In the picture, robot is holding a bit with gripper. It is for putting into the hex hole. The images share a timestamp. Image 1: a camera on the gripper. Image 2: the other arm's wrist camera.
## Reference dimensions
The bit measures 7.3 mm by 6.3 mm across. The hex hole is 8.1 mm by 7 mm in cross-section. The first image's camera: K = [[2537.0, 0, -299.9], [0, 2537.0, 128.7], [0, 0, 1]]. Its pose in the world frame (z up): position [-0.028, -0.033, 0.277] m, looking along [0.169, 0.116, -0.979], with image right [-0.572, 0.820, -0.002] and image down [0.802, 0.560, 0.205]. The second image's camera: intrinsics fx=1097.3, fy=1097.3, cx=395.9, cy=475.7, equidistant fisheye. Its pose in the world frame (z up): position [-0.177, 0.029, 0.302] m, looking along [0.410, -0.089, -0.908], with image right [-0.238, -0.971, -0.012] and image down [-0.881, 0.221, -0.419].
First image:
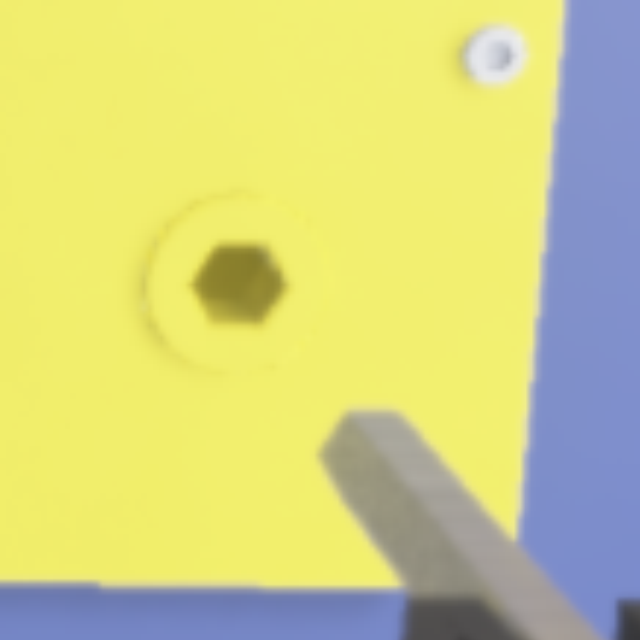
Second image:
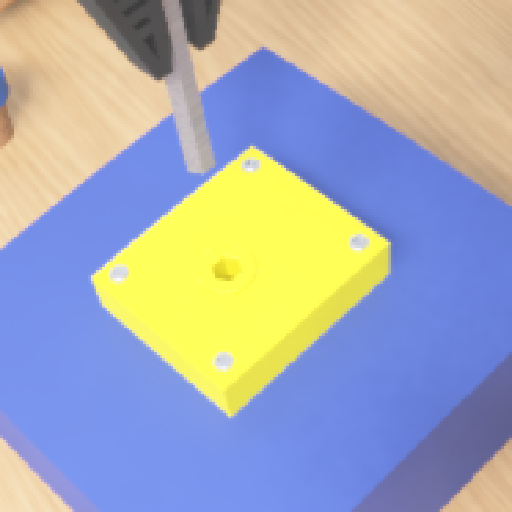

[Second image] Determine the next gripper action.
It's lined up and straight, so slide it straight in.

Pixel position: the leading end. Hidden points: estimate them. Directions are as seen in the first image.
(367, 452)

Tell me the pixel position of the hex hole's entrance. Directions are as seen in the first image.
(238, 287)

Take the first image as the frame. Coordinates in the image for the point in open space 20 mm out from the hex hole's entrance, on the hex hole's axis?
(294, 358)

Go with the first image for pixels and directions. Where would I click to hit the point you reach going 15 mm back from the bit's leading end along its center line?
(432, 534)

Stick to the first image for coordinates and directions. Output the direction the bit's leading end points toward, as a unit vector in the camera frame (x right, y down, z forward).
[0.00, -0.20, 0.98]

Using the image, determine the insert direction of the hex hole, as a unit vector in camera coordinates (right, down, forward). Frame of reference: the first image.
[0.00, -0.21, 0.98]

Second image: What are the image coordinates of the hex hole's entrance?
(226, 267)

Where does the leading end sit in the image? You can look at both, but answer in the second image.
(200, 164)

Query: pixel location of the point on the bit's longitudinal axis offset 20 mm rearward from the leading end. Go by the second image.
(186, 103)

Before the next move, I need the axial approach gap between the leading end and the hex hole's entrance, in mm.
40.7 mm

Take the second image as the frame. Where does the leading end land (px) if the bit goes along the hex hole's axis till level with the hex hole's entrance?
(225, 268)

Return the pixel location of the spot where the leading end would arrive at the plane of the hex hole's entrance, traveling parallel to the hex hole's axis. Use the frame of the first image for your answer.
(241, 288)
